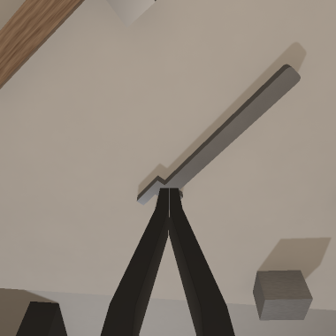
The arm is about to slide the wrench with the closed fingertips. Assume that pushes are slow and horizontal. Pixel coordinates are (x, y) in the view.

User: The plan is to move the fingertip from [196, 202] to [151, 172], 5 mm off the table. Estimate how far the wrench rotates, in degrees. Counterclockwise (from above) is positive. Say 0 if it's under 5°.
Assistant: -25
